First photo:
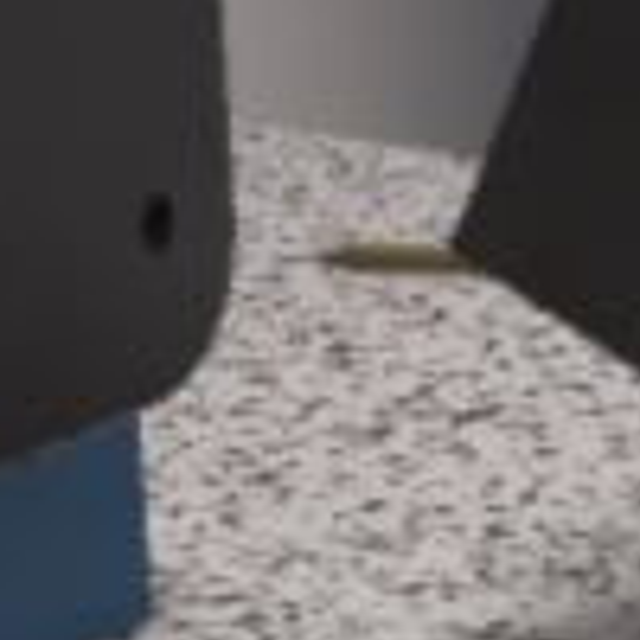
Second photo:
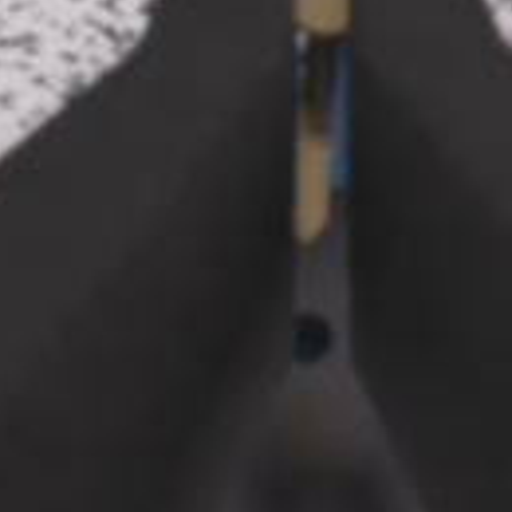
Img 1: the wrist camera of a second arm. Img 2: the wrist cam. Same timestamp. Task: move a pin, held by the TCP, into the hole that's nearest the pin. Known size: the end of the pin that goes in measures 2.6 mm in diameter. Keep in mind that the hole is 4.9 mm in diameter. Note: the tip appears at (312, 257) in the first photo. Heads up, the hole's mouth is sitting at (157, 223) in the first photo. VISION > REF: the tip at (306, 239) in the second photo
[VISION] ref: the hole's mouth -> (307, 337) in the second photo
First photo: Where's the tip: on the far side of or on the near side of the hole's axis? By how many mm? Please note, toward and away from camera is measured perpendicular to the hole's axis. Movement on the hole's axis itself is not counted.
Far side, 0.4 mm

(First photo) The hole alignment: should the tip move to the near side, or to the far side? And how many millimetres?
Near side, 0.4 mm

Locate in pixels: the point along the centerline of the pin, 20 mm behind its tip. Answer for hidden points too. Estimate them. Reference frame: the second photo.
(316, 119)

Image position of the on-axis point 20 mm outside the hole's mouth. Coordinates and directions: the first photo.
(371, 232)

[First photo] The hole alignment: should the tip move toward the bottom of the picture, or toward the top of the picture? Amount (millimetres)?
Up, 2.1 mm

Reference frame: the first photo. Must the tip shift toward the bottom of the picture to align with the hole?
No

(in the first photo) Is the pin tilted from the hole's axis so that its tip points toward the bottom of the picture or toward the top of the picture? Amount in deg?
Down, 0.5°

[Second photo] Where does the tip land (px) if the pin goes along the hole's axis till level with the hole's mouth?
(307, 313)

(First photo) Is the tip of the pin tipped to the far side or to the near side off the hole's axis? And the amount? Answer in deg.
Far side, 2.7°

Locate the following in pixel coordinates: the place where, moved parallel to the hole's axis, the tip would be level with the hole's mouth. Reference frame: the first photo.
(159, 250)

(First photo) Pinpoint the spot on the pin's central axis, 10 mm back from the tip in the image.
(420, 260)

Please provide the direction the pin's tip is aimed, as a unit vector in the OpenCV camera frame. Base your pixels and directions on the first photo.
[-0.85, 0.00, 0.53]

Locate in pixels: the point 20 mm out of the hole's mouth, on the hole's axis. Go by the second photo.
(305, 233)

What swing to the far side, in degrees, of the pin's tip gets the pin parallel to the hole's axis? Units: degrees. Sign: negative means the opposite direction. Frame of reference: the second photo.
-1.1

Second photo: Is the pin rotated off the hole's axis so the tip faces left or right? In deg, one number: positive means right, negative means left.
-2.5
